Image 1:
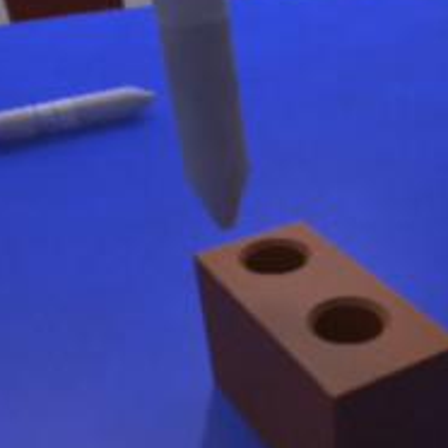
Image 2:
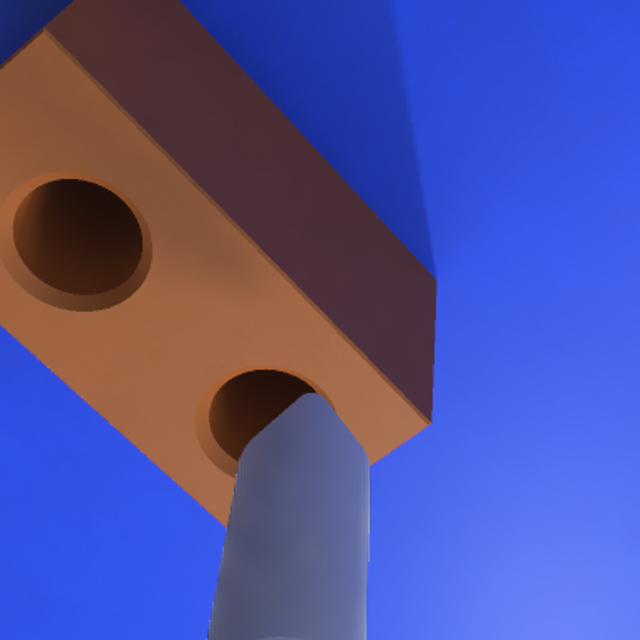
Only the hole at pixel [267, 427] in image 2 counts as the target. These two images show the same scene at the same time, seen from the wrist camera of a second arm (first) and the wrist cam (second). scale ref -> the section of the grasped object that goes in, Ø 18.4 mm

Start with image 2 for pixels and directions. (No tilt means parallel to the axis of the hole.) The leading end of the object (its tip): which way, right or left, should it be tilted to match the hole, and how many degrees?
Right, 3°
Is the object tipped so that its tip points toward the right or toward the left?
Its tip points toward the left.
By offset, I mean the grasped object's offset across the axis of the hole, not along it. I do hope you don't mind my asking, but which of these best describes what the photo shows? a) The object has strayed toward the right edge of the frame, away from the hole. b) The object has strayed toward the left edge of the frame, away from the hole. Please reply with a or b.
a
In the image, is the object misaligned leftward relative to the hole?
No
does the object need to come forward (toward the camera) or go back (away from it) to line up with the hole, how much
back, 17.9 mm
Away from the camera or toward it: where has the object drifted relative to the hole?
Toward it
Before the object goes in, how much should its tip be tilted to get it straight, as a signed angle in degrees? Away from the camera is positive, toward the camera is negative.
+2°
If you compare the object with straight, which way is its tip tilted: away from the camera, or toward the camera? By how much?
Toward the camera, 2 degrees
